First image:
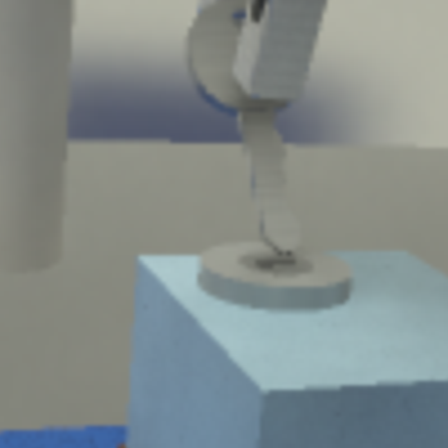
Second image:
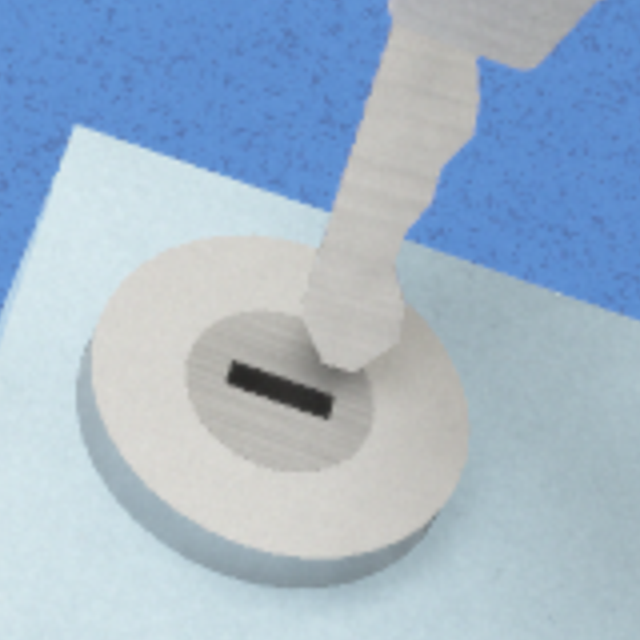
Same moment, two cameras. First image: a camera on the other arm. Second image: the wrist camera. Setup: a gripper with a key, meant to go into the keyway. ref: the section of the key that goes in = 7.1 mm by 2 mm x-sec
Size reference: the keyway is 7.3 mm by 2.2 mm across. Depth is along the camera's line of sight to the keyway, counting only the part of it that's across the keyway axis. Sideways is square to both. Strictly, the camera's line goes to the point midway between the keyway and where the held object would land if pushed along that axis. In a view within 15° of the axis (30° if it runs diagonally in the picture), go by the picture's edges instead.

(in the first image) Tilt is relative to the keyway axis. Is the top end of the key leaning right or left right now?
Left

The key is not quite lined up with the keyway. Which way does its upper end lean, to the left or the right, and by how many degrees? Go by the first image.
To the left, 16.5°

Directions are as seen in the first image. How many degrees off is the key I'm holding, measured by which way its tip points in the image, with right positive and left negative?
16.5°

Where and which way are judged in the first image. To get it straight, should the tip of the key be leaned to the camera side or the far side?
Lean it 30.3° to the far side.

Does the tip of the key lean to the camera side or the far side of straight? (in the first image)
It leans to the camera side, by 30.3°.

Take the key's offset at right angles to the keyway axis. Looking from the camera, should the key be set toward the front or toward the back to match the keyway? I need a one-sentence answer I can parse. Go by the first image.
It should be set toward the front.

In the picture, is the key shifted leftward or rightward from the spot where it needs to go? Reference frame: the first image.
It's shifted rightward.
